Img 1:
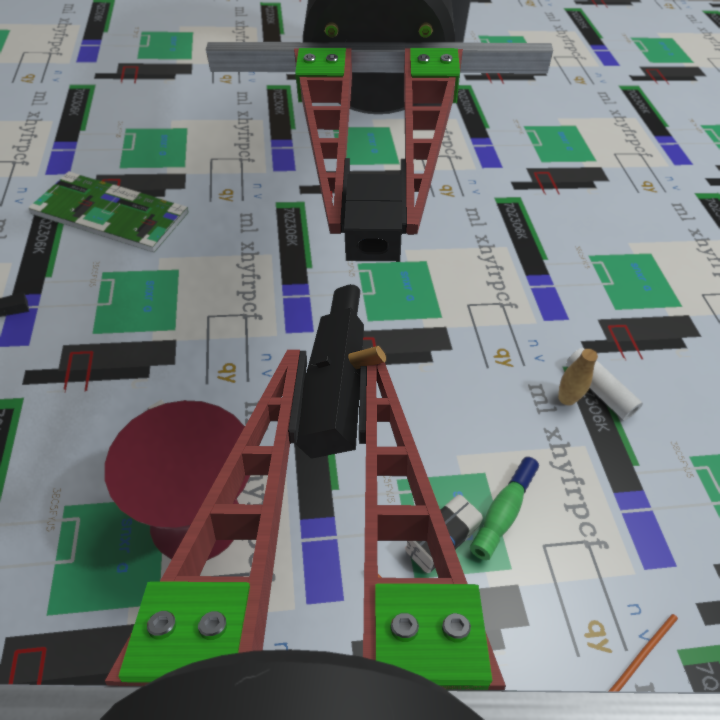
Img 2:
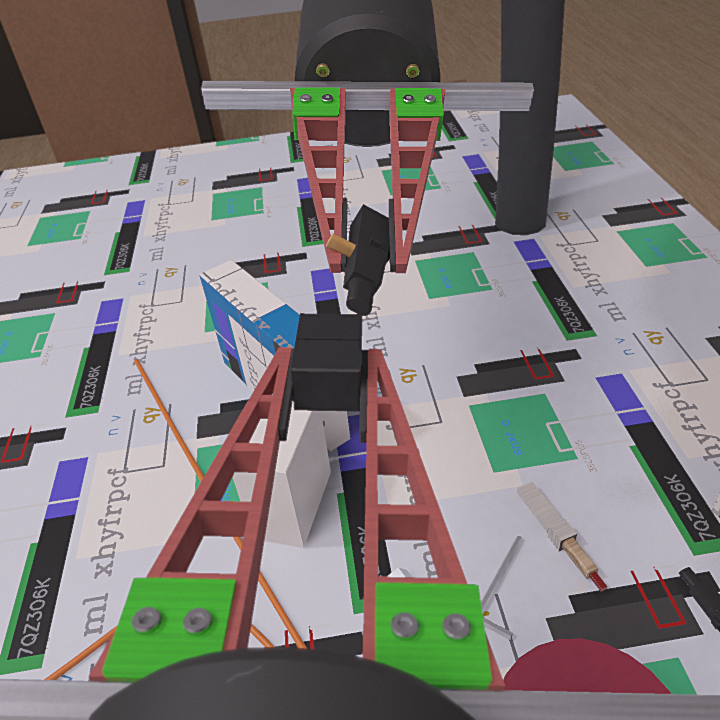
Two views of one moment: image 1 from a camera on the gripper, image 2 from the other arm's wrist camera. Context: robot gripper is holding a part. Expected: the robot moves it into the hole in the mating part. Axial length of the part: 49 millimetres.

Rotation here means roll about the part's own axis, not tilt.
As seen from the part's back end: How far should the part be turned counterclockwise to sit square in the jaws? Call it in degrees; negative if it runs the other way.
-28
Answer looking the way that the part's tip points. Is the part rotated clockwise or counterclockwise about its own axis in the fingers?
counterclockwise
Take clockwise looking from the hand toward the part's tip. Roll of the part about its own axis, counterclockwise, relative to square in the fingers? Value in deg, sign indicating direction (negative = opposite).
28
